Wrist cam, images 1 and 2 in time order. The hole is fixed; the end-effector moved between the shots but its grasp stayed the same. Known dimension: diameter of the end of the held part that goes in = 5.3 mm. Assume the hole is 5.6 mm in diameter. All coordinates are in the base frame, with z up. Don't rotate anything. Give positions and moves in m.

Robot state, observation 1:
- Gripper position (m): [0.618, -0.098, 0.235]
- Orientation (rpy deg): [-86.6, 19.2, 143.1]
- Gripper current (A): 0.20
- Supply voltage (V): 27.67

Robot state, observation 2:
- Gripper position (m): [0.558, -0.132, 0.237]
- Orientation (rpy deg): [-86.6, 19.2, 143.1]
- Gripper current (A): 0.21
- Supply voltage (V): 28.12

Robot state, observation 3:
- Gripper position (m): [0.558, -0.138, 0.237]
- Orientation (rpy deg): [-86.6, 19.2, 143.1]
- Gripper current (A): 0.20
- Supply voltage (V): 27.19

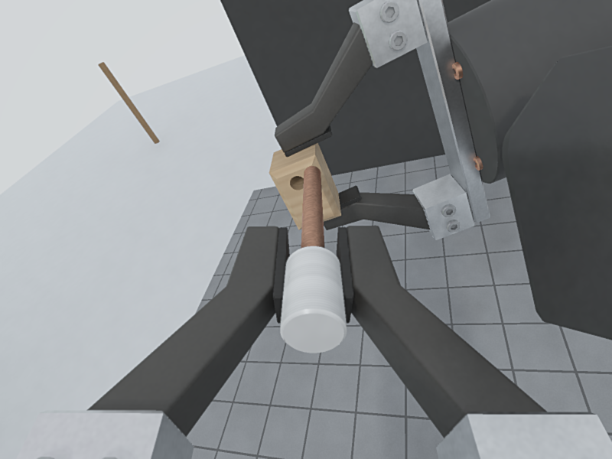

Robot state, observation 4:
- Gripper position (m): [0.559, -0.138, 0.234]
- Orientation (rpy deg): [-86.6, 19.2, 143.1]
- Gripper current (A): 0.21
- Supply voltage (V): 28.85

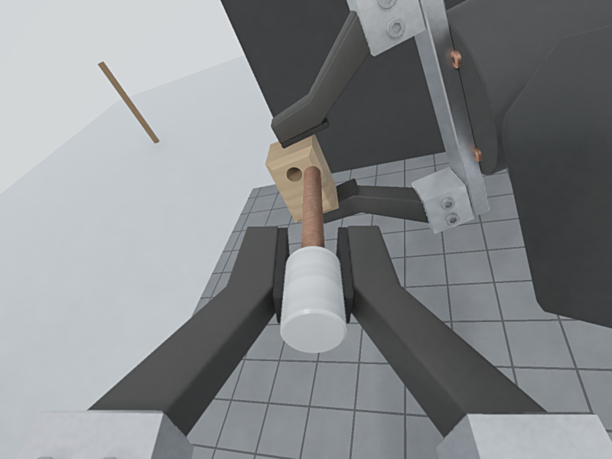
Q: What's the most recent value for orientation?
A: [-86.6, 19.2, 143.1]

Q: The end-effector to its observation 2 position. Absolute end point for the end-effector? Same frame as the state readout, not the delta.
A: [0.558, -0.132, 0.237]
